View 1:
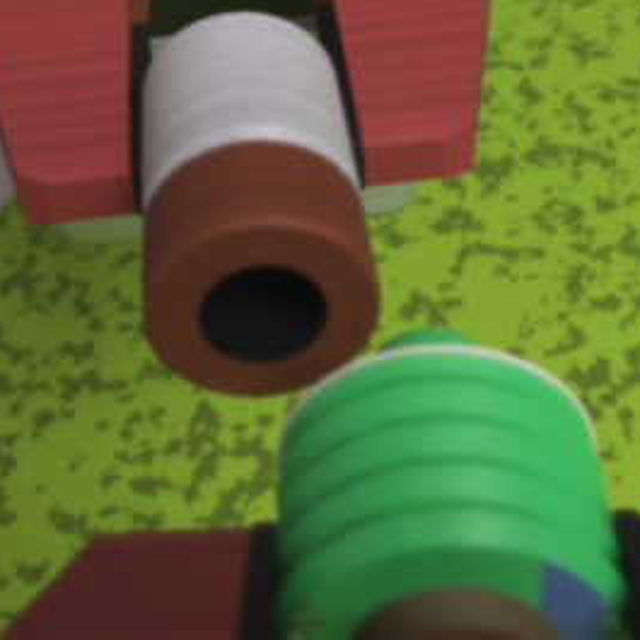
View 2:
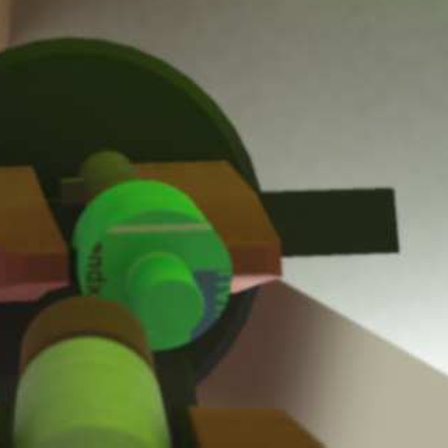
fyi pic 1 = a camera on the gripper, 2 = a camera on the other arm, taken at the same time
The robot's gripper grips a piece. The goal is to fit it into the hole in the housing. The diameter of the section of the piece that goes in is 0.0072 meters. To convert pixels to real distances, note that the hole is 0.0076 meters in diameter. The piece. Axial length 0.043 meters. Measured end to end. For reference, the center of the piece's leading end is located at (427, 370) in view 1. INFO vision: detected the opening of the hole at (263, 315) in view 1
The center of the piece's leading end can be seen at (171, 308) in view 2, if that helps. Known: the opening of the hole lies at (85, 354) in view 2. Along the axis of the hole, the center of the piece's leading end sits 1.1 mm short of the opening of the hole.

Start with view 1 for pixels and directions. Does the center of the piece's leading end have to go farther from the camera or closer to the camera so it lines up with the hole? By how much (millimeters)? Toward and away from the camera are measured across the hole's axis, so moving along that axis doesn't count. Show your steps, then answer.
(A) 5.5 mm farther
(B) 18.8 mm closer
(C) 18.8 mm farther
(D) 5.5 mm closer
Tip at (427, 370), hole at (263, 315)
Gap along the axis ≈ 1.1 mm
Pushed straight in, it lands at (424, 357)
Its miss has a component of 68.9 px farther from the camera
Scale that way ≈ 12.55 px/mm
Offset = 68.9 / 12.55 = 5.5 mm
Answer: D
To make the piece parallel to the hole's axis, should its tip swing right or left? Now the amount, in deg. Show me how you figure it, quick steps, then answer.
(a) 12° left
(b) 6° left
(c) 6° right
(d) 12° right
Tip at (427, 370)
10 mm back along its center line: (440, 512)
If it were straight, that would be at (460, 509)
The difference has a component of 20.3 px left
At about 18.95 px/mm, that's 20.3 / 18.95 = 1.1 mm
Its rear end leans asin(1.1 / 10) = 6° that way, so its tip points right
Answer: b
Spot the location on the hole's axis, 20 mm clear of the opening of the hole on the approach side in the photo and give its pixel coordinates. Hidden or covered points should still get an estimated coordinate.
(295, 625)
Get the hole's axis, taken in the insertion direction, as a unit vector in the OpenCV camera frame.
[-0.09, -0.49, 0.87]
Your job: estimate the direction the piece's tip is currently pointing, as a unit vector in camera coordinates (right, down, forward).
[0.02, -0.51, 0.86]
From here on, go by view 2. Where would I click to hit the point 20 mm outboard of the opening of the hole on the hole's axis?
(81, 273)
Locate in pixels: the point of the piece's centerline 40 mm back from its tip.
(109, 185)
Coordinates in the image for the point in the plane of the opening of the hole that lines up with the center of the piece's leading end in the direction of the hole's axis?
(173, 313)
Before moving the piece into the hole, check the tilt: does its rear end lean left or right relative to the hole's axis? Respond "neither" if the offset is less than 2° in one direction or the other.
Left
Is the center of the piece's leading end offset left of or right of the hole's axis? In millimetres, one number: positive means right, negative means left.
9.9
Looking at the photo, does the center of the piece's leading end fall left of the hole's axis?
No
